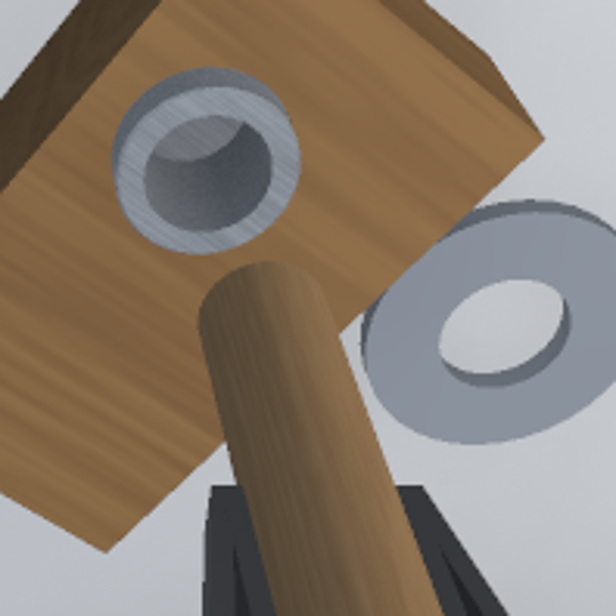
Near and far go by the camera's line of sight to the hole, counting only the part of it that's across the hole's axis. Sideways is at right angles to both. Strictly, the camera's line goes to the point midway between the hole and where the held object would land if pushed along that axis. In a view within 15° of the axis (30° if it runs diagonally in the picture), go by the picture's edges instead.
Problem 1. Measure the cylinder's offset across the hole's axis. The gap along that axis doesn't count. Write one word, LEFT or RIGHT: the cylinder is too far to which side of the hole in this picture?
RIGHT
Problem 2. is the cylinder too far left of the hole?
no
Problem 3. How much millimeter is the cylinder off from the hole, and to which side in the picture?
1.3 mm to the right
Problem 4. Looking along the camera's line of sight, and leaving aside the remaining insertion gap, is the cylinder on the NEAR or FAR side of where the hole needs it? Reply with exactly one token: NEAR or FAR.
NEAR
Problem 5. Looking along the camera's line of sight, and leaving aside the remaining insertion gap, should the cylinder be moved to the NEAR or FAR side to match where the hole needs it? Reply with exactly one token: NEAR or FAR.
FAR
